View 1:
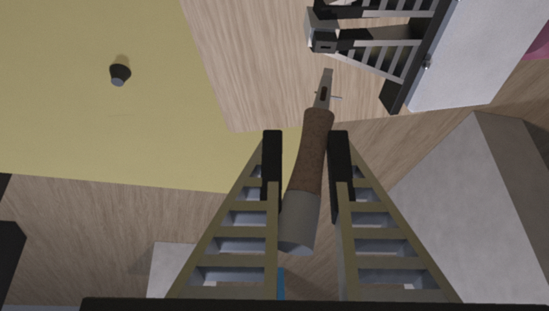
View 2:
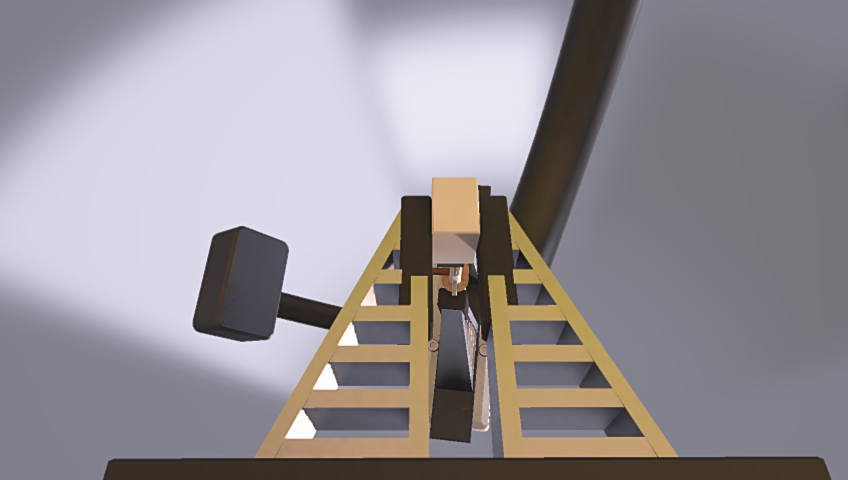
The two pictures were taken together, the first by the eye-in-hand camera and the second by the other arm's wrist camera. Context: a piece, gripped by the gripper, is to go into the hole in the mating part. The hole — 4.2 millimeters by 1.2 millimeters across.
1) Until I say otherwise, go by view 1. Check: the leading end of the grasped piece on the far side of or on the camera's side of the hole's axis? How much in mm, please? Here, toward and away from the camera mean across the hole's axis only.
1.7 mm to the far side
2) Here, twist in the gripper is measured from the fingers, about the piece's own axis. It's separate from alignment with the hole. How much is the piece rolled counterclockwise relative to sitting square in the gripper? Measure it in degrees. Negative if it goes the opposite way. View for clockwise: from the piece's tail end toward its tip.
-3.1
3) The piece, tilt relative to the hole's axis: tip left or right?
Right
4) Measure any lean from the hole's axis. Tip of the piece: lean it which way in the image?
Left
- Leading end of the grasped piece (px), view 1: (328, 68)
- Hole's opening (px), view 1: (325, 47)
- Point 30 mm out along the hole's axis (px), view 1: (337, 96)
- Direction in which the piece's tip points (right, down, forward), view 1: [0.21, -0.76, 0.61]
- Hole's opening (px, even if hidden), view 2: (449, 249)
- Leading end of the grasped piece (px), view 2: (455, 266)
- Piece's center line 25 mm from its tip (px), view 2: (455, 273)
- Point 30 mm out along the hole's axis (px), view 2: (444, 288)
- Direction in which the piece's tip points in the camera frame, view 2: [-0.05, -0.13, -0.99]
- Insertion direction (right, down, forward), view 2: [0.00, -0.38, -0.92]
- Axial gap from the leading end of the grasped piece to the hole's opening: 11.6 mm
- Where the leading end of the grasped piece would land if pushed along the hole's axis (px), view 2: (457, 249)
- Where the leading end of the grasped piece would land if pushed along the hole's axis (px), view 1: (324, 51)
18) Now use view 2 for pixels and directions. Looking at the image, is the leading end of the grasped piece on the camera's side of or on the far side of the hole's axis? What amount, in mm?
0.3 mm to the far side
